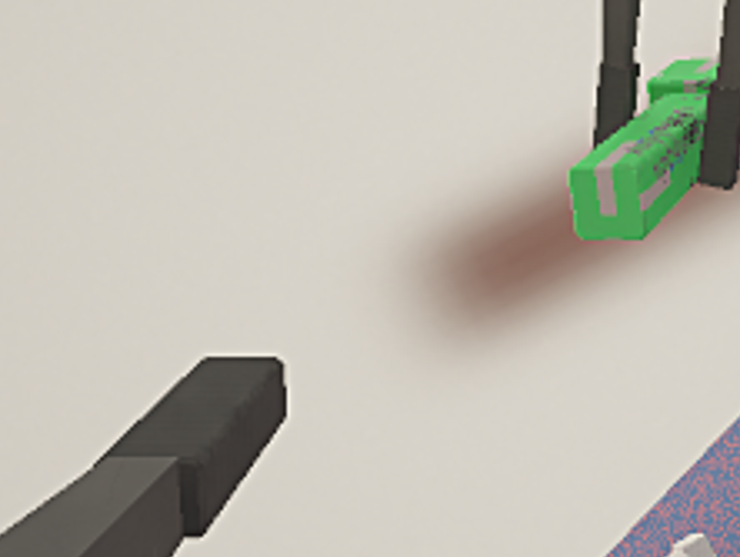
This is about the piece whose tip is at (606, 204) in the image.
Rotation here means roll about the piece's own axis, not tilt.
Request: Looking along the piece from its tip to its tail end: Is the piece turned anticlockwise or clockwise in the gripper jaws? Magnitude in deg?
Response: anticlockwise, 13°
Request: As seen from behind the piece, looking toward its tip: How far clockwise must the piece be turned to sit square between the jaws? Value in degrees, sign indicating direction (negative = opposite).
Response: -13
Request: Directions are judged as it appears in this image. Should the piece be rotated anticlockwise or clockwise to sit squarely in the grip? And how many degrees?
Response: clockwise, 13°
